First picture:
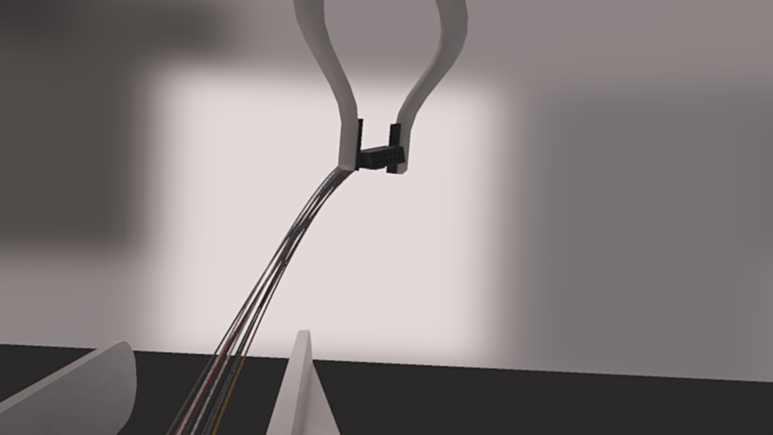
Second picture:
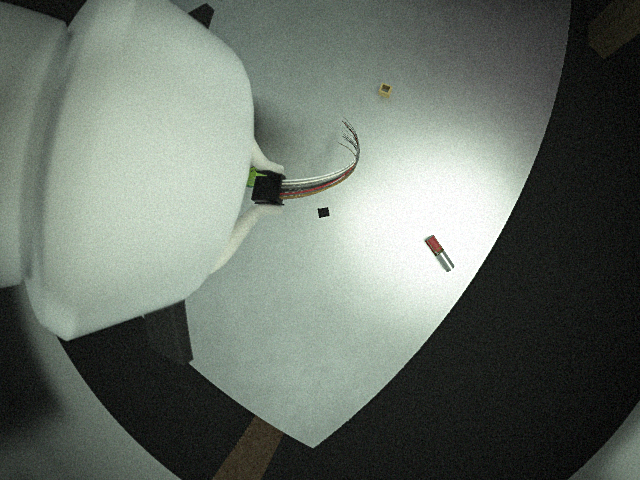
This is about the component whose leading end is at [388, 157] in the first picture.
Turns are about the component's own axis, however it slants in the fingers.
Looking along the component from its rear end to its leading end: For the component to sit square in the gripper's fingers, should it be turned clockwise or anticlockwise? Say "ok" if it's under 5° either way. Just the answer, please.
Anticlockwise
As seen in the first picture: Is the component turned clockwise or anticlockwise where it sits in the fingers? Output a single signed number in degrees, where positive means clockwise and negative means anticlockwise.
-14
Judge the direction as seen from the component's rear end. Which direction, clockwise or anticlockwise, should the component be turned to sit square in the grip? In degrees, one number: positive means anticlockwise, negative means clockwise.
14
